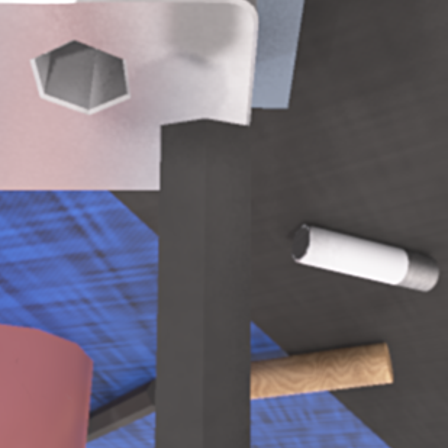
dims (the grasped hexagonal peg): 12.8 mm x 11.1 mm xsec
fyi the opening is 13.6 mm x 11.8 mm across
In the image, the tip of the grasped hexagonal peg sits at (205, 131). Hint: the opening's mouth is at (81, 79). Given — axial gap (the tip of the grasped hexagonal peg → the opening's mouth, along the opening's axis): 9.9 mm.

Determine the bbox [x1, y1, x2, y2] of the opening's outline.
[35, 44, 126, 110]

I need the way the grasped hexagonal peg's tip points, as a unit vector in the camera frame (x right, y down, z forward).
[0.01, -0.99, 0.16]

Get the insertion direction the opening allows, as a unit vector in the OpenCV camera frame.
[0.00, -0.84, 0.55]

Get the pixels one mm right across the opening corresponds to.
7.4

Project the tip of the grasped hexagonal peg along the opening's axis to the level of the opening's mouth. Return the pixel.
(205, 75)

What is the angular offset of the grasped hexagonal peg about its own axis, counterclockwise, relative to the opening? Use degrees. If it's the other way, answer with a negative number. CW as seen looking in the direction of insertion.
0

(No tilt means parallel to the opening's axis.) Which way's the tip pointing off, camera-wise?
Toward the camera.

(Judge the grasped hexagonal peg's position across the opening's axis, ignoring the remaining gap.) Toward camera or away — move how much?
2.9 mm away from the camera.

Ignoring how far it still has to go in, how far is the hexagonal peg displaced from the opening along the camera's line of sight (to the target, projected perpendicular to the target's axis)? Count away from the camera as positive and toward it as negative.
-2.9 mm
